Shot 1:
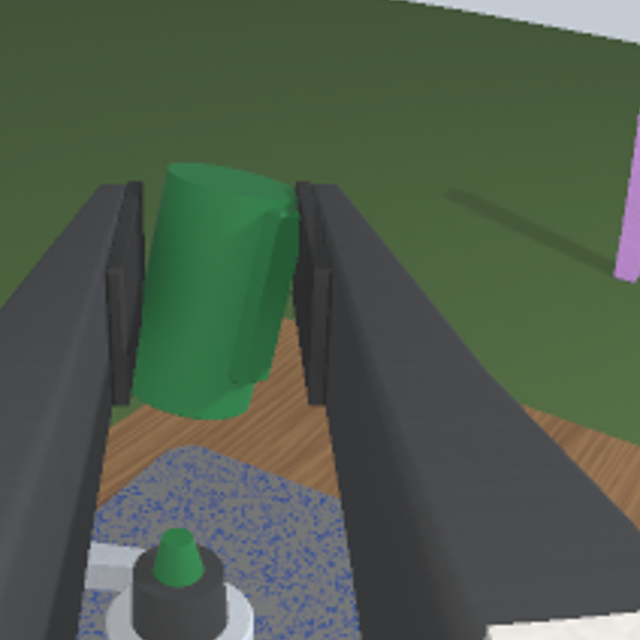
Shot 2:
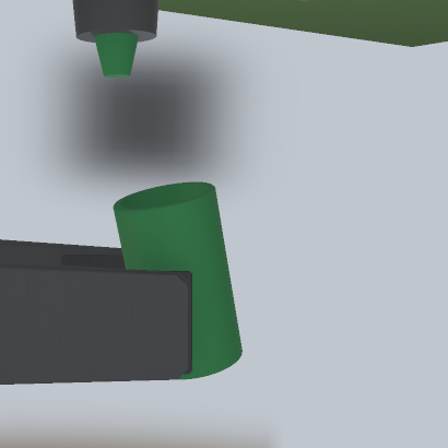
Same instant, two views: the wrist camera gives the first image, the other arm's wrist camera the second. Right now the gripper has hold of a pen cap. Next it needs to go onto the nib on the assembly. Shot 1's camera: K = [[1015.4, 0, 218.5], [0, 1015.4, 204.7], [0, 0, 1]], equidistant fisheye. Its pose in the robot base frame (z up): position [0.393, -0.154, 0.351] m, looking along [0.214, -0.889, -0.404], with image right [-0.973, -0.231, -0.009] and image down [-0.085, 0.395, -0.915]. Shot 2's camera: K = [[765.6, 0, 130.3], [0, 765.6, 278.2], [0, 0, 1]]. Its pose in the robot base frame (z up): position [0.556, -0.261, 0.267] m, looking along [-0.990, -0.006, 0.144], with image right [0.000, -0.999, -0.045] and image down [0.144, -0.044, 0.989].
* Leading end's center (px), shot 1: [187, 392]
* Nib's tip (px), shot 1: [177, 537]
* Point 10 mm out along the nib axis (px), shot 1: [175, 481]
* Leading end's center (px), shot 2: [163, 195]
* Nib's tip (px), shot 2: [117, 76]
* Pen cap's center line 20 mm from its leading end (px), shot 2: [183, 303]
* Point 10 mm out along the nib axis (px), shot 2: [118, 137]
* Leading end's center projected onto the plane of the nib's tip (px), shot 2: [162, 75]
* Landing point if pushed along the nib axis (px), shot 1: [189, 506]

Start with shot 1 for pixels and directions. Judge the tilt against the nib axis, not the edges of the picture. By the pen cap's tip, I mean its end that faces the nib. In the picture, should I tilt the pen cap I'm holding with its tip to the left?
No

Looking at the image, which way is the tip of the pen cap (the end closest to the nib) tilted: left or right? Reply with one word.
left

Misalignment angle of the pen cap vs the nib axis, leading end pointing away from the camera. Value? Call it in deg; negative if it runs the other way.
-7

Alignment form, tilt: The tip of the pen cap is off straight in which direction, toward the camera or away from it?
The tip is off straight by 7° toward the camera.

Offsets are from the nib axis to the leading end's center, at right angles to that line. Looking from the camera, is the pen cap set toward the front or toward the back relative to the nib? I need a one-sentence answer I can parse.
It is set toward the back.

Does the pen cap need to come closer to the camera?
Yes.

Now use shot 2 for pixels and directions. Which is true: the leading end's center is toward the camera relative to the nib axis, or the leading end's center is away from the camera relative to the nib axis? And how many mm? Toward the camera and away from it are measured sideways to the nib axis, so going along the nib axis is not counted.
0.1 mm toward
